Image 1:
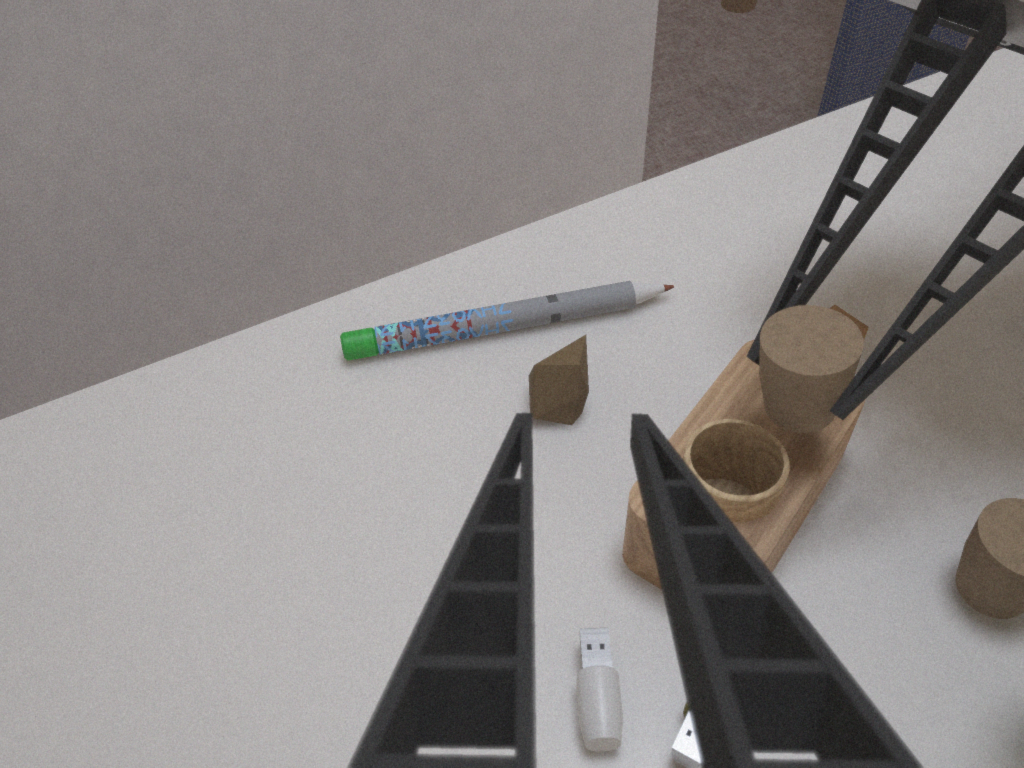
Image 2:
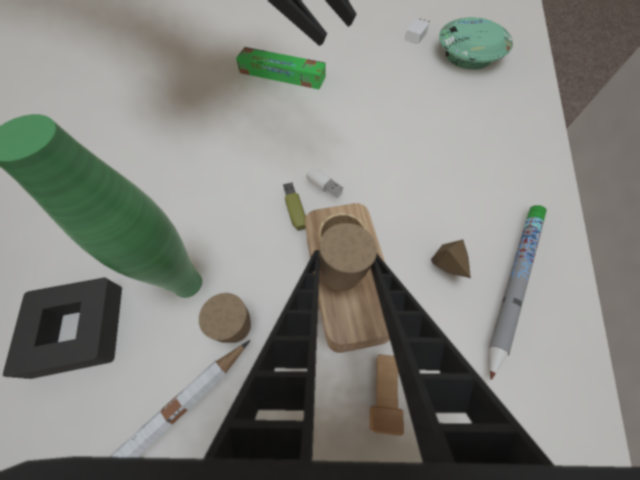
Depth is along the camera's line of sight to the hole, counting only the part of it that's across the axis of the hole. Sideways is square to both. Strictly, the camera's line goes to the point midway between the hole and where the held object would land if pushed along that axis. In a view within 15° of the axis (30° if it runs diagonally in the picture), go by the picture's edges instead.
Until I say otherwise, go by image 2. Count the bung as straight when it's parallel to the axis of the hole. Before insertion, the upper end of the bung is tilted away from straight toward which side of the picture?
Right

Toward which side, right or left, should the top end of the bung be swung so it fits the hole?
left

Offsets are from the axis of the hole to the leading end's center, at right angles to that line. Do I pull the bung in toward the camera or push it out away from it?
Push it out away from the camera, 26.0 mm.

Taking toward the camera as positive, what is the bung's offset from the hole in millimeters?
26.0 mm

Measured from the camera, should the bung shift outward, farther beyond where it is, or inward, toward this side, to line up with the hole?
Outward

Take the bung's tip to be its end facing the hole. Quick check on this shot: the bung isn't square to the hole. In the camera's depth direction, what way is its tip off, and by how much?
Toward the camera, 5°
